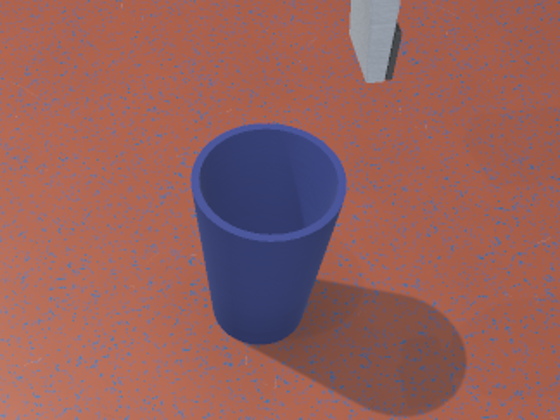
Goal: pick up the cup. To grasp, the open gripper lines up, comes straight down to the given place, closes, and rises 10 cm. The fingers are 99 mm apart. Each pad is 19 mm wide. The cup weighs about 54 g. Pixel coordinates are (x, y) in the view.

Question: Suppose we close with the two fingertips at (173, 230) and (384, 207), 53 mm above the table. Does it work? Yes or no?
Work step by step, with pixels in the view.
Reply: Way in: clear.
The fingers overlap it by 42 mm from their tips.
Width at the pads: 57 mm
Once gripped, the pads press on it about 10° from head-on.
Weight: about 54 g
Center of mass: (262, 250), 12 mm horizontally from the middle of where it's gripped
The pads can hold that.
Answer: Yes
